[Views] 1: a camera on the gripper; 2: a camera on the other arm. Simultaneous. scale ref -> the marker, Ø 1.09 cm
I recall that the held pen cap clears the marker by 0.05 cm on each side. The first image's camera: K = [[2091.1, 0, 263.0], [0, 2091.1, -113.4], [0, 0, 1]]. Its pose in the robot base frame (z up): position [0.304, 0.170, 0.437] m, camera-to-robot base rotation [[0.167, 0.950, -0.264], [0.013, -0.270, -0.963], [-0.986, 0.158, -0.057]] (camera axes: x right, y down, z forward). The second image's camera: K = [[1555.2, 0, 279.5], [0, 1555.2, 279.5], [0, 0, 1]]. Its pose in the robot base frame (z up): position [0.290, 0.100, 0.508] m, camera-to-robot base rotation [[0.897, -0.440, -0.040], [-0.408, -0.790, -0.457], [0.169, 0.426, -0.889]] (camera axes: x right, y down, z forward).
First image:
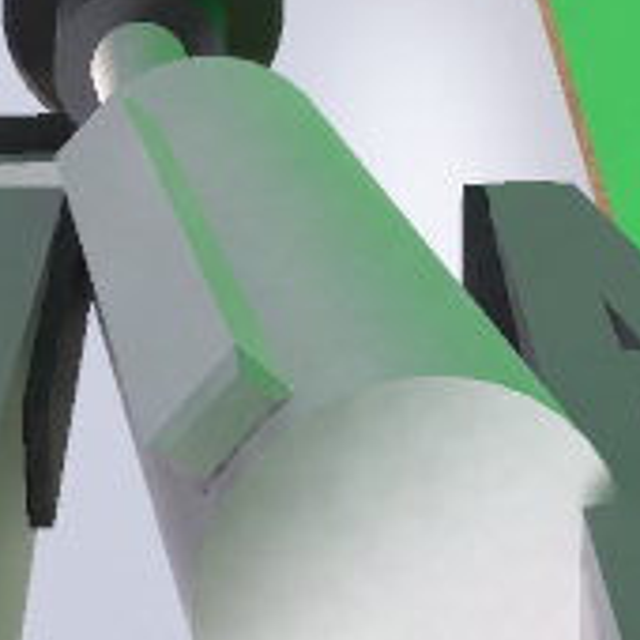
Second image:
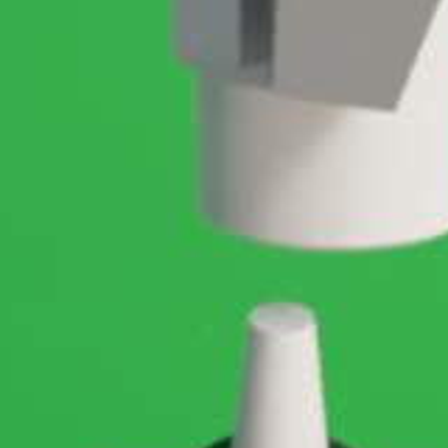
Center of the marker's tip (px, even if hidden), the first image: (138, 115)
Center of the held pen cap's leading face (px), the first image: (205, 189)
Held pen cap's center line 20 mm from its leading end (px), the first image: (280, 332)
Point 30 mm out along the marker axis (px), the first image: (127, 329)
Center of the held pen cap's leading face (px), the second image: (333, 208)
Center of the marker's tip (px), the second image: (281, 317)
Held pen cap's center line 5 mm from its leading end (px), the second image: (334, 113)
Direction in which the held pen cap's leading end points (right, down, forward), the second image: [0.00, 0.94, 0.34]
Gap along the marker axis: 4.5 mm
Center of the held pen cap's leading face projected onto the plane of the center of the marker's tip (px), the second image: (330, 286)
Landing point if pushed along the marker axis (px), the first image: (203, 163)
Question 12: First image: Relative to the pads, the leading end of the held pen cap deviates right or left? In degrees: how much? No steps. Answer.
11 degrees left
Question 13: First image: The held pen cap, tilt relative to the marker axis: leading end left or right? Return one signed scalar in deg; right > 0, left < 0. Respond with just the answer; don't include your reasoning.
-8
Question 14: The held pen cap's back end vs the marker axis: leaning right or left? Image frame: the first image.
Right
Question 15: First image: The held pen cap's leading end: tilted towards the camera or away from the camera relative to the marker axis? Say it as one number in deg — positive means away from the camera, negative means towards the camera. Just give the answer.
1
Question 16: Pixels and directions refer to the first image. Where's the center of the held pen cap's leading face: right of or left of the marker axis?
Right
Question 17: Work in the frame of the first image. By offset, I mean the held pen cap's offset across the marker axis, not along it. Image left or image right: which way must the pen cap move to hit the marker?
Image left
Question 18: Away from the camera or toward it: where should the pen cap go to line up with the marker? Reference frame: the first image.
Toward it
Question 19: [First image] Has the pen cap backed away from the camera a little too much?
Yes
